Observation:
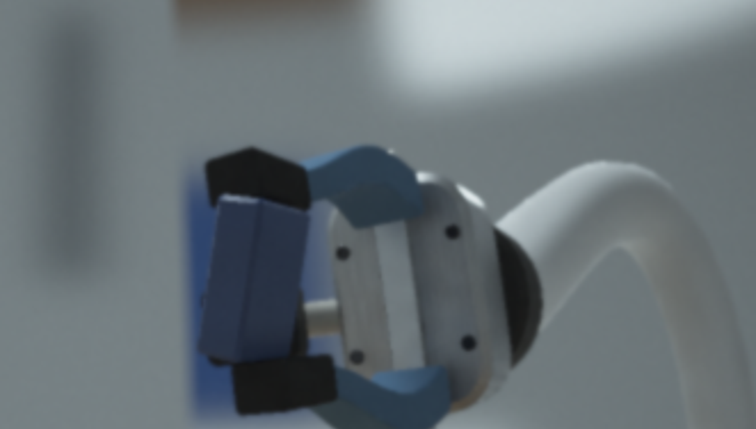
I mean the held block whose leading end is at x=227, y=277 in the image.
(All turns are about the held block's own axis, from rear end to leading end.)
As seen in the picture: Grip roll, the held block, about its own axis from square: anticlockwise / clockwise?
clockwise
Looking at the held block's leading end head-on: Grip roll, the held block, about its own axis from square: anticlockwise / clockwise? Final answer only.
clockwise
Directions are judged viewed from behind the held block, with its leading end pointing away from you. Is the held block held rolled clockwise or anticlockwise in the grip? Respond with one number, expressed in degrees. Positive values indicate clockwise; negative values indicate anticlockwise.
-19
